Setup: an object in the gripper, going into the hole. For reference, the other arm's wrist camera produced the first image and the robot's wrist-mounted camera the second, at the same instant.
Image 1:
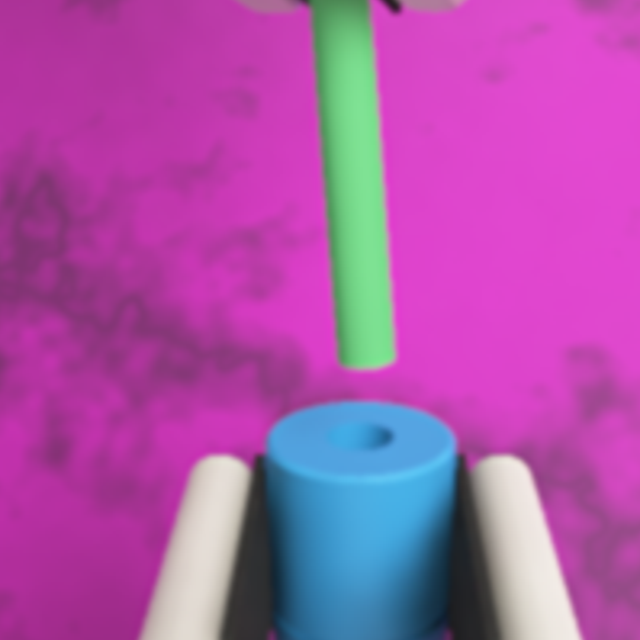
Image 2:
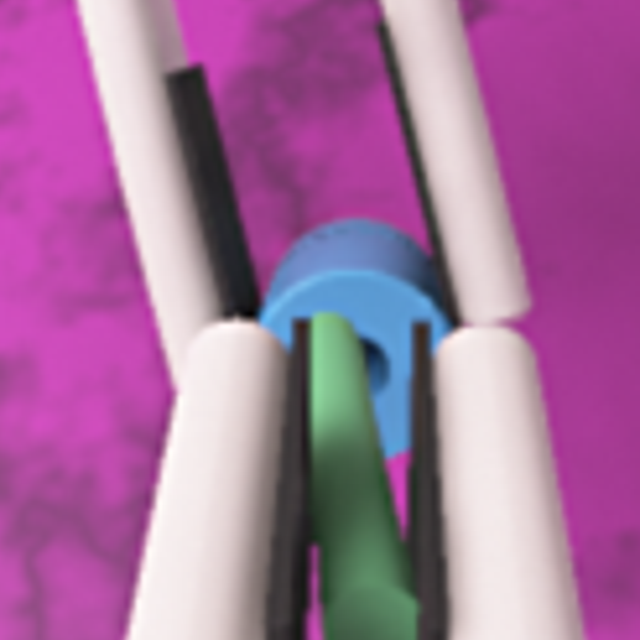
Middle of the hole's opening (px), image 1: (360, 436)
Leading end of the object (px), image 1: (366, 359)
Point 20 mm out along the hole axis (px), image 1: (360, 226)
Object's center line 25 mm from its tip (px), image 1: (344, 61)
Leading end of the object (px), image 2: (327, 341)
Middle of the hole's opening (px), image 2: (353, 370)
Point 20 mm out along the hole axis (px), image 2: (347, 444)
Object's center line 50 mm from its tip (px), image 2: (368, 604)
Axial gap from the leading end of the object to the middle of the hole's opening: 9.7 mm
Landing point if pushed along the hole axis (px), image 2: (331, 312)
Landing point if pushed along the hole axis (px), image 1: (365, 461)
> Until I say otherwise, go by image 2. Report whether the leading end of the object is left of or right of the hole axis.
Left
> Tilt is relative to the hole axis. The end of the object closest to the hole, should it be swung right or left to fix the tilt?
It should be swung right.
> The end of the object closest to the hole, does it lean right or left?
It leans left.
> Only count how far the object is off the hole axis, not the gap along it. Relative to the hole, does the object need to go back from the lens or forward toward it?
Back from the lens, 4.9 mm.
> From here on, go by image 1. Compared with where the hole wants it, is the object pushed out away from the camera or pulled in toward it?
Pulled in
